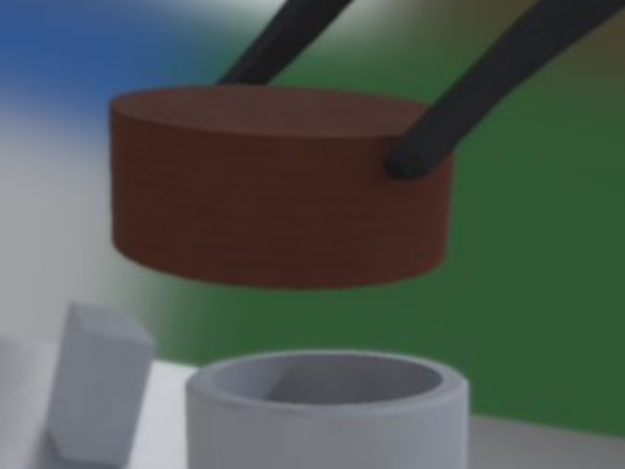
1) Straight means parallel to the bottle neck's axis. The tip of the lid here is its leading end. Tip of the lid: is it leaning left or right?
Left.
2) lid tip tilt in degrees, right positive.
-3
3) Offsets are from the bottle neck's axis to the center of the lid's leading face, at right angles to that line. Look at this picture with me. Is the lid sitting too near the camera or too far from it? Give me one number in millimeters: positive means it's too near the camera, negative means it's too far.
+6.4 mm
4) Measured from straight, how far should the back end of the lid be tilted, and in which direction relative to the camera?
7°, away from the camera
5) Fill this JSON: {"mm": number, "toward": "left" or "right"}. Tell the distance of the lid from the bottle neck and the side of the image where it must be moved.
{"mm": 6.9, "toward": "right"}
